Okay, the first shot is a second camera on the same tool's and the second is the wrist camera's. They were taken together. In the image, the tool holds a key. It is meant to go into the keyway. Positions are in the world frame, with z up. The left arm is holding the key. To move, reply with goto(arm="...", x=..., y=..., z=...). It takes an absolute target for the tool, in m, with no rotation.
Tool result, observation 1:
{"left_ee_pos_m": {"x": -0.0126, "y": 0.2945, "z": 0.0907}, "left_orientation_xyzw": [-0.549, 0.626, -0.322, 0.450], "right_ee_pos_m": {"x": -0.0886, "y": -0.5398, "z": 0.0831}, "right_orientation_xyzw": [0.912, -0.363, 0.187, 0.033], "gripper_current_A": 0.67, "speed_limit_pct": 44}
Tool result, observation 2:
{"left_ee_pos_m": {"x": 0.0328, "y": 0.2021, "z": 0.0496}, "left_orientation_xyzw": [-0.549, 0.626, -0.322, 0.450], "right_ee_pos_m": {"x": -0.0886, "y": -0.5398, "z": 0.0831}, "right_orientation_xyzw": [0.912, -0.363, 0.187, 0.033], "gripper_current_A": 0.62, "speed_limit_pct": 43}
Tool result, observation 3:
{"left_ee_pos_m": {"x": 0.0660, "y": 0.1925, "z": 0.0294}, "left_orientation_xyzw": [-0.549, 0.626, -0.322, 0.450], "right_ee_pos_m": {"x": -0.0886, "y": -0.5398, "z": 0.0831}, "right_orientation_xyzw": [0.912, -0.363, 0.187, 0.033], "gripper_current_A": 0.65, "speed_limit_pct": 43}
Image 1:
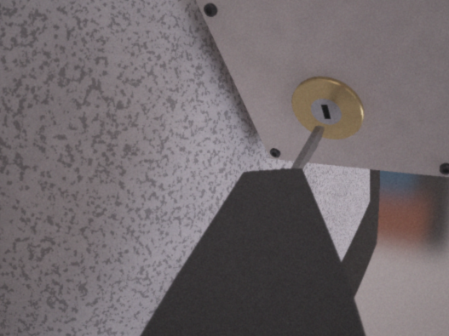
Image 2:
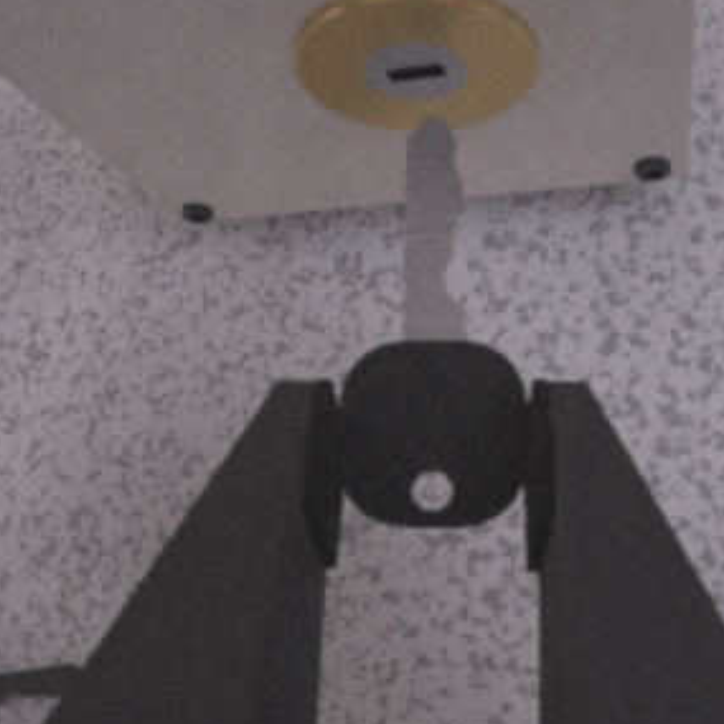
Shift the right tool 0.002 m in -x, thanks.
goto(arm="right", x=-0.0906, y=-0.5398, z=0.0831)
